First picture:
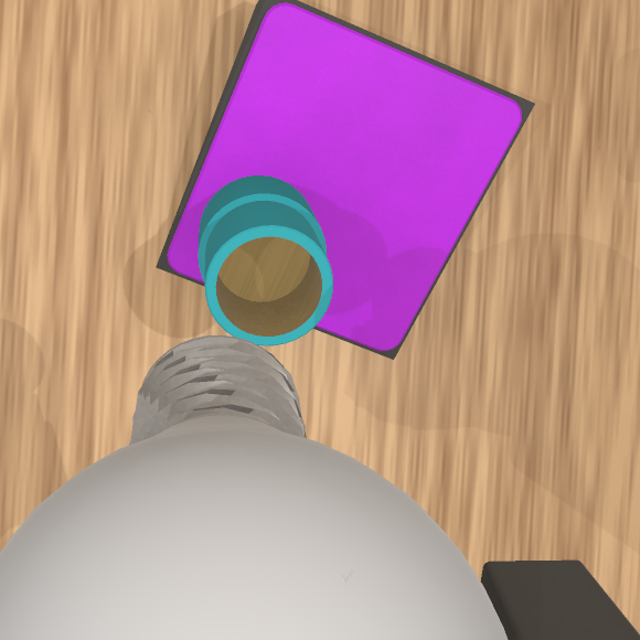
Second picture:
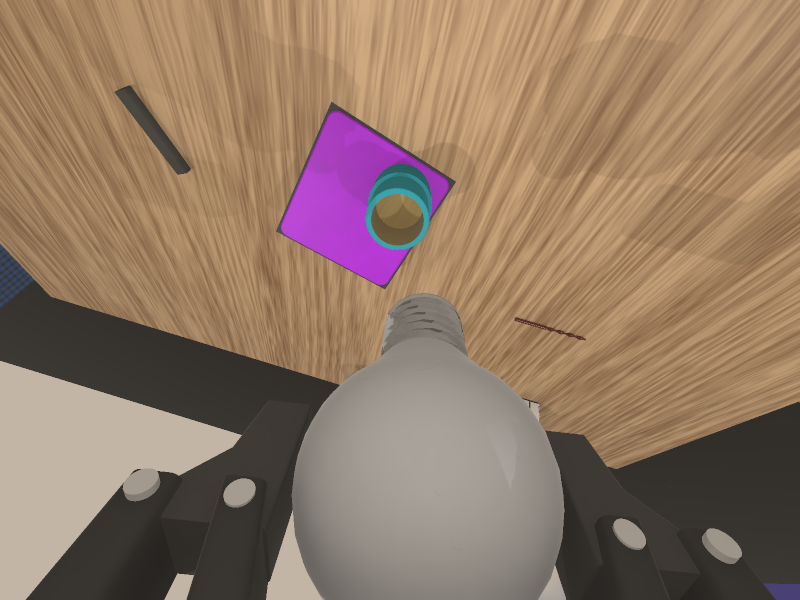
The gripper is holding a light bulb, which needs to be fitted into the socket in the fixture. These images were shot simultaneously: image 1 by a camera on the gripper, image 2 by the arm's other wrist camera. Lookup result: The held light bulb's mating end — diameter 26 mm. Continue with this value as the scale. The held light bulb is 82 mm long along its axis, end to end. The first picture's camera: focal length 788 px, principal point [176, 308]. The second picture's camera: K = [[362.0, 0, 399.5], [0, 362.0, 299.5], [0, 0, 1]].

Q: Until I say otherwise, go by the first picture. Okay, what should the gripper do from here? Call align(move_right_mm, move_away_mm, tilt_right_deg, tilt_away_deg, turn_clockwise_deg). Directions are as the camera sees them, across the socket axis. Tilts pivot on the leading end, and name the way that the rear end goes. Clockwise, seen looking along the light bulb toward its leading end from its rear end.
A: align(13.0, 9.8, 0, -1, 0)
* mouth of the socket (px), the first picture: [268, 287]
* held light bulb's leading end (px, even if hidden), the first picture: [216, 404]
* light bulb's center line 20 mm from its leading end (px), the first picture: [219, 476]
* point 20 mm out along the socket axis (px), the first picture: [275, 316]
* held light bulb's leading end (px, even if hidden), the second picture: [423, 324]
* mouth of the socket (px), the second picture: [397, 220]
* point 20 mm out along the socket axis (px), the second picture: [395, 234]
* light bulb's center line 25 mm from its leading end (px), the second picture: [423, 374]
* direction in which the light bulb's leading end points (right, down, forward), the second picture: [0.05, -0.49, 0.87]
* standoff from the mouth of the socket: 78 mm
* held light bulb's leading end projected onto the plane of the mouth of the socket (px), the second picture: [422, 239]
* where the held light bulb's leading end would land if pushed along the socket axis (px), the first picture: [213, 258]
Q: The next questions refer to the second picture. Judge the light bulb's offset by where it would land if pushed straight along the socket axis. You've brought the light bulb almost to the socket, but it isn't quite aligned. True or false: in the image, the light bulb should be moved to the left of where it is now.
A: True
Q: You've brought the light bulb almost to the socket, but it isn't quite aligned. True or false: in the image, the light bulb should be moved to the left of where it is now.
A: True
